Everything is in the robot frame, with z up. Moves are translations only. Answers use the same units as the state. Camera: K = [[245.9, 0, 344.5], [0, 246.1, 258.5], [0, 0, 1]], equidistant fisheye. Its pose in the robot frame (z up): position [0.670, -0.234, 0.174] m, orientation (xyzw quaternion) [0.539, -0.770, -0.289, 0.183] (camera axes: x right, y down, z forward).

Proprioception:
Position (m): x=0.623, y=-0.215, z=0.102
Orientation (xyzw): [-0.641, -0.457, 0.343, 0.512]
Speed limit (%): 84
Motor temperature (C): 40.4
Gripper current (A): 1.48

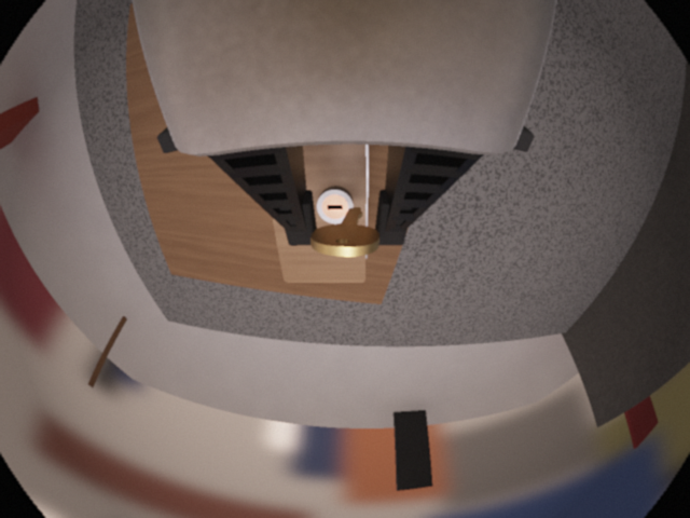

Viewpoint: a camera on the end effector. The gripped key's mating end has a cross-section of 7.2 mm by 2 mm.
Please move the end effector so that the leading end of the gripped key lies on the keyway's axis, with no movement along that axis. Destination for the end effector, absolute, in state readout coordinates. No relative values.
x=0.626, y=-0.204, z=0.102
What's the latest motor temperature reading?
40.4 C
